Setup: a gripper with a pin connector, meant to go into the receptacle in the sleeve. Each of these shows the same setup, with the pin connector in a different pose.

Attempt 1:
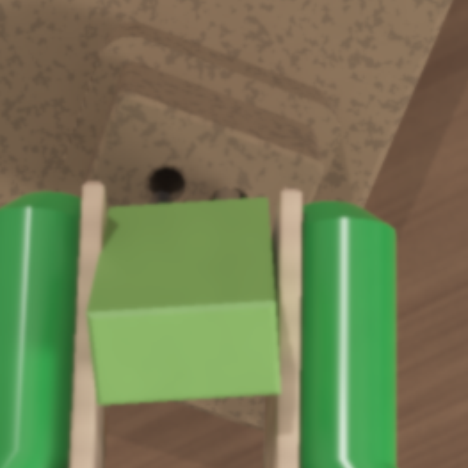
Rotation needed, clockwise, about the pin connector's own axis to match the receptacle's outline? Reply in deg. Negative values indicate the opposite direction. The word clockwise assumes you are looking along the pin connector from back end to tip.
24
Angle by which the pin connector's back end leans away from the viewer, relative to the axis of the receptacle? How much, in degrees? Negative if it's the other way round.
0
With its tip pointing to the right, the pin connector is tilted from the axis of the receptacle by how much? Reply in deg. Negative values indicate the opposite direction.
1
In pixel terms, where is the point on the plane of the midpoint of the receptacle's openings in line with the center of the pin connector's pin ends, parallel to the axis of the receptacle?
[194, 198]

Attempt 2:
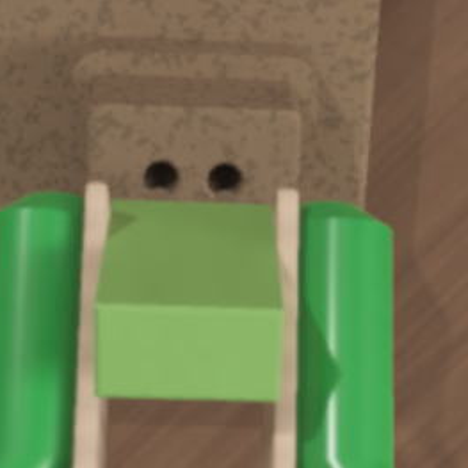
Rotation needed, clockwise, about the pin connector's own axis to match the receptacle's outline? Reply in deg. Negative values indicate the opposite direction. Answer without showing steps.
0
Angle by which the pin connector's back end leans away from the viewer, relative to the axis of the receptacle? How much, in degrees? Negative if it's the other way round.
0
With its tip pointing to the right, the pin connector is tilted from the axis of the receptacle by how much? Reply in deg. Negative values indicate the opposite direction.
0
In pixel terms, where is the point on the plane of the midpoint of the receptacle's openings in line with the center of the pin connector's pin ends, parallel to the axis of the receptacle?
[192, 180]

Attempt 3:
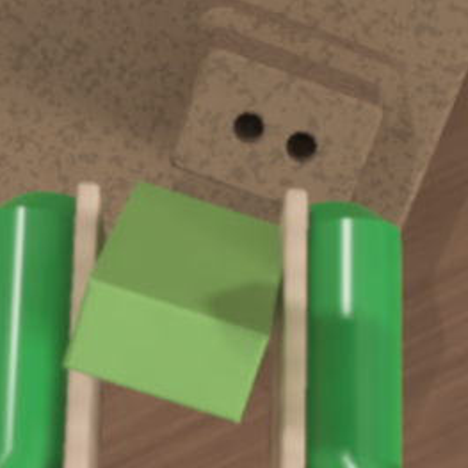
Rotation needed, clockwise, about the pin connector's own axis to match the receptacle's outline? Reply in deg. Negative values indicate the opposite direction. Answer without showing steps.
2
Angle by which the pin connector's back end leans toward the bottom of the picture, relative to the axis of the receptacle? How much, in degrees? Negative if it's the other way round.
2
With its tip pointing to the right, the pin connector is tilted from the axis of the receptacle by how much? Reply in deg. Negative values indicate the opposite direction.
0
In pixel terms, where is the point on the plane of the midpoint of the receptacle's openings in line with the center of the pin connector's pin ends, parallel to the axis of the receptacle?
[241, 131]
